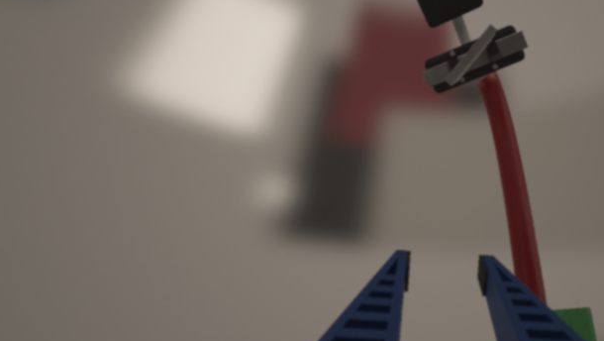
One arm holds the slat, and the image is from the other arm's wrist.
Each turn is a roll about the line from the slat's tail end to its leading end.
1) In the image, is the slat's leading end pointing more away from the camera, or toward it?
toward

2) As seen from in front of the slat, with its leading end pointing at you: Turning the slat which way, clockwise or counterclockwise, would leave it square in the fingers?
clockwise
